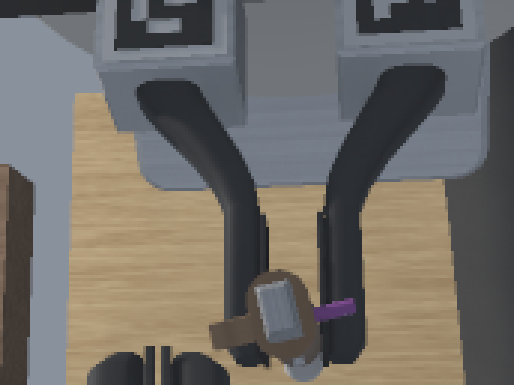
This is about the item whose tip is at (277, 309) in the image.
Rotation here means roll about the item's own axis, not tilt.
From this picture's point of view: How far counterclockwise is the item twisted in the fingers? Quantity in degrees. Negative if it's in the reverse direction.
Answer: 11
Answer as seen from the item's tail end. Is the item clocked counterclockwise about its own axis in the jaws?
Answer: No
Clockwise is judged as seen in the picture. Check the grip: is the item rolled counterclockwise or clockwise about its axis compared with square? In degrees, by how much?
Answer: Counterclockwise, 11°
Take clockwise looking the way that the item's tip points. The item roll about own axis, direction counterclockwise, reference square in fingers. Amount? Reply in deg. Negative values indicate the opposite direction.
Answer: -11
